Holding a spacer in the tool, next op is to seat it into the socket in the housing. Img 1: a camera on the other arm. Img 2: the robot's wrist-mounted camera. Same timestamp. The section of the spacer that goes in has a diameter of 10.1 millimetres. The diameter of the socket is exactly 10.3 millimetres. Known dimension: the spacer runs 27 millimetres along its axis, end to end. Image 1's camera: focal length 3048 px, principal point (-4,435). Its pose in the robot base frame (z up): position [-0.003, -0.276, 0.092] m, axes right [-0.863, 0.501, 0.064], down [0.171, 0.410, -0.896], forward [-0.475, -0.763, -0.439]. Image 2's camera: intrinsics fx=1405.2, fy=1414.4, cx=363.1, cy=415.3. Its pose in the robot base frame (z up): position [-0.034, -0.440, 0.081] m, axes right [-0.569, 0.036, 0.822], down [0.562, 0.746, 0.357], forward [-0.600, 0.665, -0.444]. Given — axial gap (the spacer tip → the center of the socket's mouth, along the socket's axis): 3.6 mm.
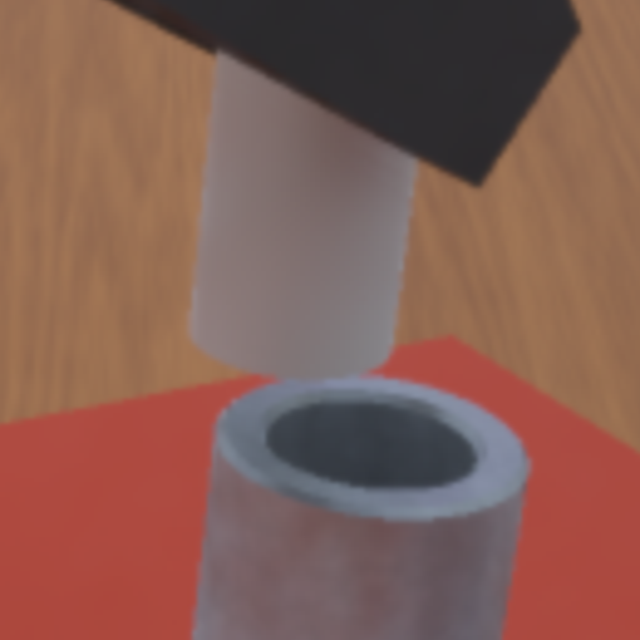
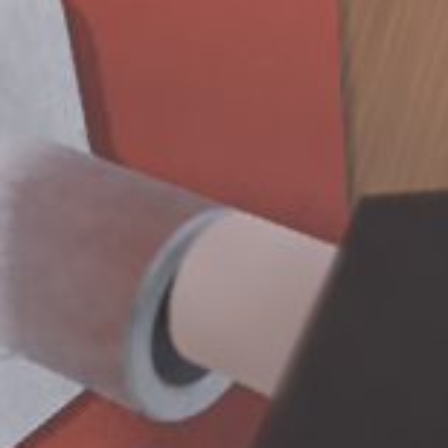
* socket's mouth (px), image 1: (372,438)
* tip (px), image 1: (290,337)
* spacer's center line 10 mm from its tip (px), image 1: (312,147)
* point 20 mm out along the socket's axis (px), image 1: (423,49)
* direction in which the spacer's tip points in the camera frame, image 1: [-0.06, 0.90, 0.44]
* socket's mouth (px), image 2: (204,318)
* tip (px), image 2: (221,288)
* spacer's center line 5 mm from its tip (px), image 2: (283,313)
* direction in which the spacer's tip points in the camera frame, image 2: [-0.82, -0.36, 0.44]
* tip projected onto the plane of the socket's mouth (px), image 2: (178,270)
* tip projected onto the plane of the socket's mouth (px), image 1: (282,402)
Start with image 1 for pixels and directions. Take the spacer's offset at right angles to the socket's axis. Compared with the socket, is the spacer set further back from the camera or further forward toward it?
Further back
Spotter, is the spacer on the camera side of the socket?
No
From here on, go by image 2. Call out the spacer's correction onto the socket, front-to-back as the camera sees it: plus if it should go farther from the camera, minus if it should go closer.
+4.9 mm
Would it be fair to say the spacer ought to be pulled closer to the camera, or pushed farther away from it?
pushed
